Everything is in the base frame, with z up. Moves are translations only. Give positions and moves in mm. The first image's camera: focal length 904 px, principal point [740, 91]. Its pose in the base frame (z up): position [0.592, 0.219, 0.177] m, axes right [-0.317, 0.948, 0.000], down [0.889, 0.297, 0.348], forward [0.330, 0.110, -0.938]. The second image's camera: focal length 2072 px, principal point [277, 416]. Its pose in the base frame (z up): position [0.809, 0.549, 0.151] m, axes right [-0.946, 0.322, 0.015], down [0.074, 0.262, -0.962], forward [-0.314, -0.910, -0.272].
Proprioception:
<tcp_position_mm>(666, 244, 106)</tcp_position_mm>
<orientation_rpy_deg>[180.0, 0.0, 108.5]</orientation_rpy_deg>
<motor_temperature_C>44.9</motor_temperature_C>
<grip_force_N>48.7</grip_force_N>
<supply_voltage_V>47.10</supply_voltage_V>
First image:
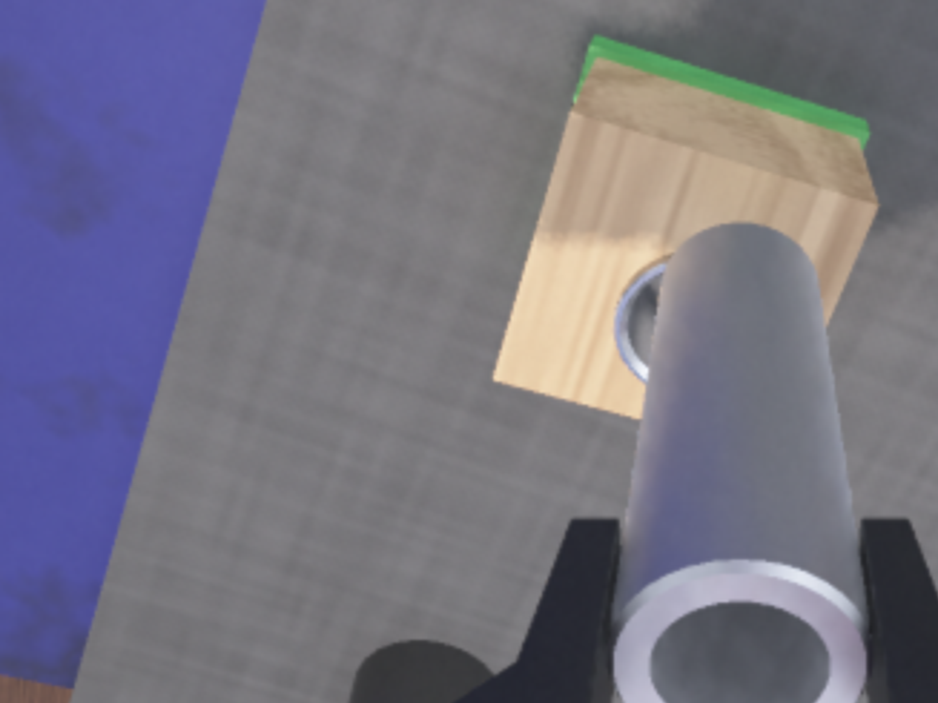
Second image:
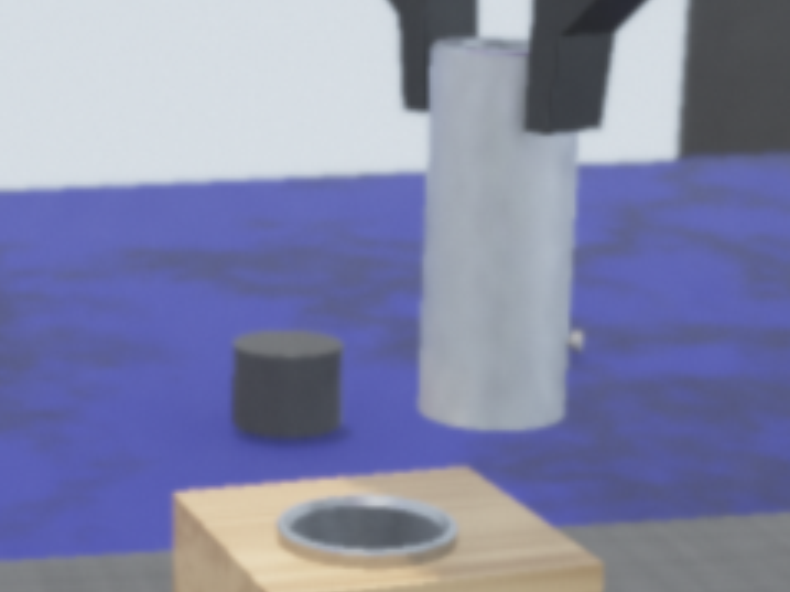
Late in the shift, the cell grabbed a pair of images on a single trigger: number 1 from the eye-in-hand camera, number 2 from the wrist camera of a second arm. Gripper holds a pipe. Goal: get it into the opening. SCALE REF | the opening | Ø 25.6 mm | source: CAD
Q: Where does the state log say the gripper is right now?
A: (666, 244, 106)
